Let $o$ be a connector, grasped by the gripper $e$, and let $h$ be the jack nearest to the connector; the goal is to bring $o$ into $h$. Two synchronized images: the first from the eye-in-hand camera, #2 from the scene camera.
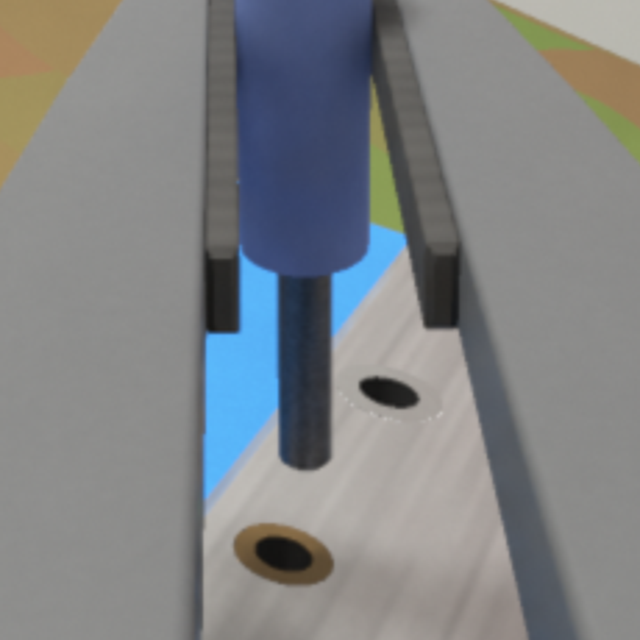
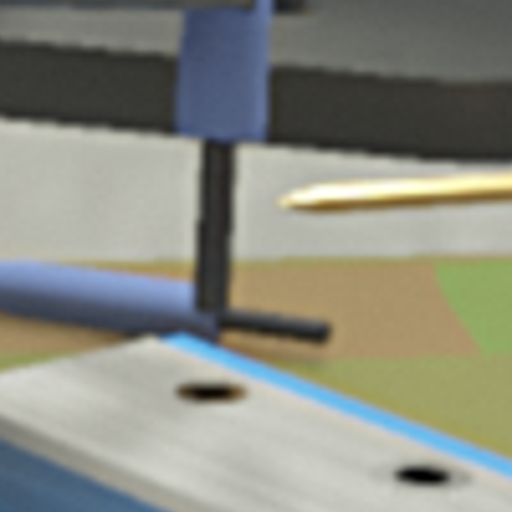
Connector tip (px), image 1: (305, 460)
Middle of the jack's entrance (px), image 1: (283, 554)
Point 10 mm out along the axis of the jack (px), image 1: (310, 436)
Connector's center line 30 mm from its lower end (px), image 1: (303, 86)
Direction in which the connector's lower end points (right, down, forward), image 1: [0.02, 0.94, 0.34]
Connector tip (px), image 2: (210, 314)
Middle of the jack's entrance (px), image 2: (211, 392)
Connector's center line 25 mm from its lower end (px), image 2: (223, 69)
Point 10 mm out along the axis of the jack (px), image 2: (215, 299)
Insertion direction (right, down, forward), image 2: [-0.04, 0.97, 0.25]
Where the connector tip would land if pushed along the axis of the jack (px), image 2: (207, 391)
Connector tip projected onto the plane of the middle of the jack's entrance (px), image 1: (283, 558)

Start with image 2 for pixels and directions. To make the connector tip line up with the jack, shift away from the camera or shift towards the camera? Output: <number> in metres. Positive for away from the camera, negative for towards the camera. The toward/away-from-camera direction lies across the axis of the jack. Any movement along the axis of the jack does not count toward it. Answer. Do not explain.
-0.0003

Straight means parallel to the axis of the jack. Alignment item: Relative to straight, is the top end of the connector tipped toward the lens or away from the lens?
The top end is tipped 13° away from the lens.

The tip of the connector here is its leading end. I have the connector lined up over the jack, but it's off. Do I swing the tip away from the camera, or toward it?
Away from the camera.

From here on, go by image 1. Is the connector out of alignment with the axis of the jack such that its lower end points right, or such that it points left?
Right

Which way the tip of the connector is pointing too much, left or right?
It points too much to the right.
